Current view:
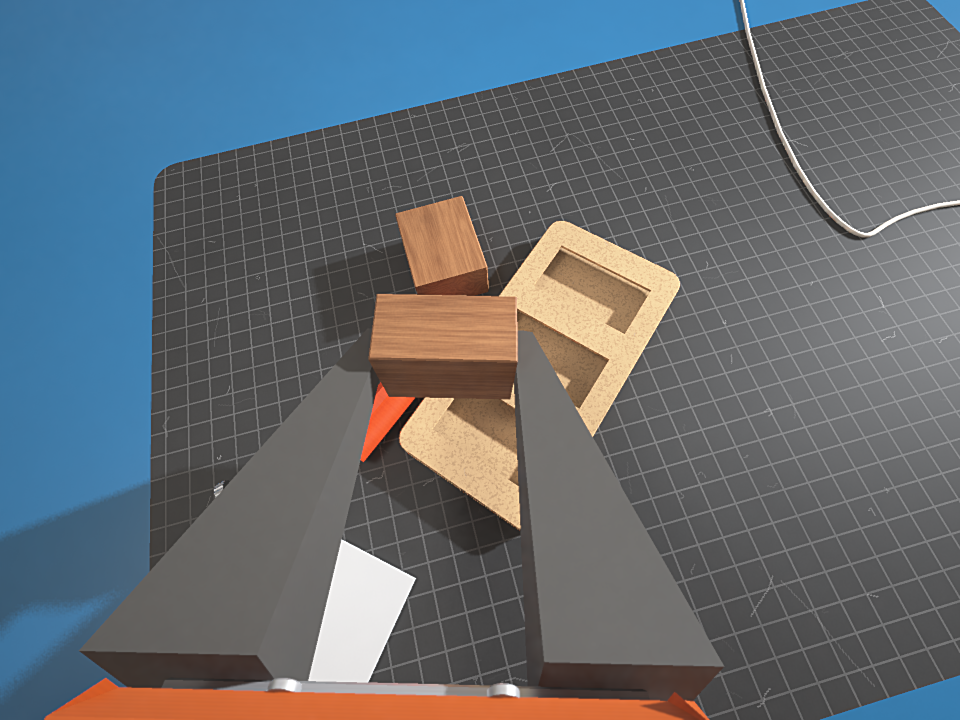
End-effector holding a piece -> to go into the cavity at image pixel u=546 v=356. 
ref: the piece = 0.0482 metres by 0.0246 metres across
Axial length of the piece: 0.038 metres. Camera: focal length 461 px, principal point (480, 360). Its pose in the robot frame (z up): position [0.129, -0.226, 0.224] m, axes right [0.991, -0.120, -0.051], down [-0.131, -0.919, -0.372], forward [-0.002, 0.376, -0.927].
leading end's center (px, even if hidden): (451, 369)
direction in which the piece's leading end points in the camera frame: [0.00, 0.40, 0.92]
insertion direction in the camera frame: [0.05, 0.37, 0.93]
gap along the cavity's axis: 38.1 mm
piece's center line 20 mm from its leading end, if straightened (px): (445, 350)
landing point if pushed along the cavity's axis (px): (459, 397)
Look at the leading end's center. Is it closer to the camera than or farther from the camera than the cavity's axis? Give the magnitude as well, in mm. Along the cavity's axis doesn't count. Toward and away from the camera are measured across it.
21.2 mm closer
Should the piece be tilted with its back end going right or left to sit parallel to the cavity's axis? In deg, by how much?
3 deg left
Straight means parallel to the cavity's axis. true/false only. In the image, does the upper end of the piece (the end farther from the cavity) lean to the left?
false
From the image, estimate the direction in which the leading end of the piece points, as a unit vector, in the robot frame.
[-0.06, -0.02, -1.00]
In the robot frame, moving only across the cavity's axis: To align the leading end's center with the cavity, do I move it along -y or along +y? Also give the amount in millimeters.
15.5 mm +y
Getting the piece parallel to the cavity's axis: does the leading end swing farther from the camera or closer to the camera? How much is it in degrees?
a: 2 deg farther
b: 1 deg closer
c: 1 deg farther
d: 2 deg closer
a
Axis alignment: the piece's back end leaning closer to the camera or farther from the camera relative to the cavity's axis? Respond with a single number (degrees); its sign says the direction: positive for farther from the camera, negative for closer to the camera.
2
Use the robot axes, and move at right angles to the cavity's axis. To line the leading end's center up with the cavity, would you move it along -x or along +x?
+x
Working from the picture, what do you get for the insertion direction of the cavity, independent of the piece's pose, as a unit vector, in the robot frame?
[0.00, 0.00, -1.00]
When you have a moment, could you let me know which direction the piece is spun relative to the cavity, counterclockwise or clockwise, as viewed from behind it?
Counterclockwise
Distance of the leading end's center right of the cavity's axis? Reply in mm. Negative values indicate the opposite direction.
-42.9
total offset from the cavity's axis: 47.8 mm
